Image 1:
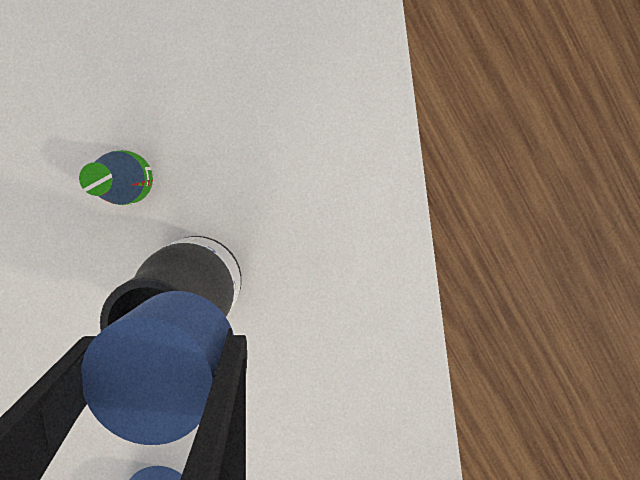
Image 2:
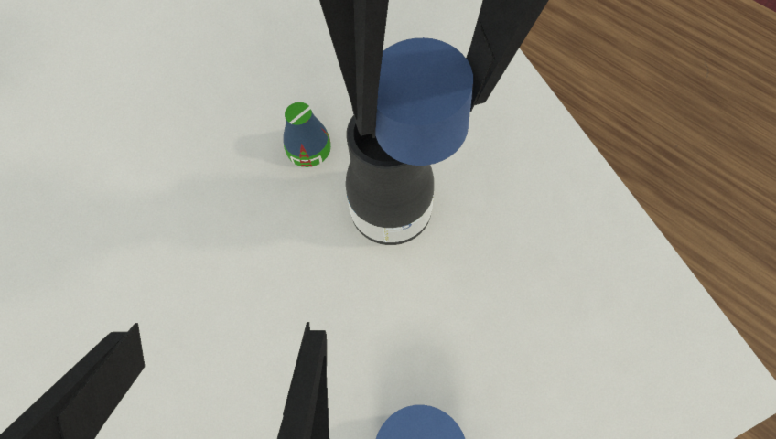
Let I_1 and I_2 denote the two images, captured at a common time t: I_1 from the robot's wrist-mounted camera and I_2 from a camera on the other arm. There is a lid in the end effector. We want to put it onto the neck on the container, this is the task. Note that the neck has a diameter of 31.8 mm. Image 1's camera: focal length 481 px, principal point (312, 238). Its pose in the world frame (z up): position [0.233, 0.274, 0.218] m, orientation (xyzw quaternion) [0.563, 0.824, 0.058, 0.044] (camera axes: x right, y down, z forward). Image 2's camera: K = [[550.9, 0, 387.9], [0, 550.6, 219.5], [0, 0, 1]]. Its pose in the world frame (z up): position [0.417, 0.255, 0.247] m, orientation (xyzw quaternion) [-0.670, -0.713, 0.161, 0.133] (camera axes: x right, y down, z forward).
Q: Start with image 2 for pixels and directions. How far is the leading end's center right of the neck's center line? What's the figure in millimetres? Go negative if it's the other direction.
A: +12.9
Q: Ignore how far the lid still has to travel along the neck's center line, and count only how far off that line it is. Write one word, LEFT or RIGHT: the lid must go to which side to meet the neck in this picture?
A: LEFT
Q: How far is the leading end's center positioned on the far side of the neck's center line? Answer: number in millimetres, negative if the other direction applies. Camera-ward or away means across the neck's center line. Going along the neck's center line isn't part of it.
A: -0.3
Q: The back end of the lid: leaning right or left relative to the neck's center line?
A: Left
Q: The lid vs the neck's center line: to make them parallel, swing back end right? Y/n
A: Yes
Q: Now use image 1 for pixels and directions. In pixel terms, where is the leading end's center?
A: (180, 345)
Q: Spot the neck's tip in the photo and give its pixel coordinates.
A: (147, 326)
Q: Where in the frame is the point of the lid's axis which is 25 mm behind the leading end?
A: (149, 379)
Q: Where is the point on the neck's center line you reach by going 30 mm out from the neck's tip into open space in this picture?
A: (108, 363)
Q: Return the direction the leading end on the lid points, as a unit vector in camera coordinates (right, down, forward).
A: [0.06, -0.14, 0.99]
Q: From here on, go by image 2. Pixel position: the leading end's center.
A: (421, 124)
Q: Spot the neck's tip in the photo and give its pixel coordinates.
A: (387, 132)
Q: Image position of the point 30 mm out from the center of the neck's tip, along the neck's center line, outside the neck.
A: (384, 82)
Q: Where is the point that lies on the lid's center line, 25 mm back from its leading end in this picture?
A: (419, 83)
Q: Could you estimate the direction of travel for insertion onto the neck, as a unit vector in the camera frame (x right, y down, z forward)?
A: [0.03, 0.41, 0.91]
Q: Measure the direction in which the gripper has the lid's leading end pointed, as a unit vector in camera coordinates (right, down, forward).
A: [0.08, 0.39, 0.92]
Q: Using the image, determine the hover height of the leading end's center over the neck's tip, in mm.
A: 5.5 mm
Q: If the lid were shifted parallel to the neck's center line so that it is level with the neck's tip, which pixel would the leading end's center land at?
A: (420, 132)
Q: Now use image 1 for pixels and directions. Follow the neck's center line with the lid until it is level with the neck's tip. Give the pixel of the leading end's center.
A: (185, 339)
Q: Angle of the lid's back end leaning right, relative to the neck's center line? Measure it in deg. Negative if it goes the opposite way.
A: -3.1
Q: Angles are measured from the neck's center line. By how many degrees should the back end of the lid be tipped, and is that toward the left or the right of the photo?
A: 3.1°, toward the right.
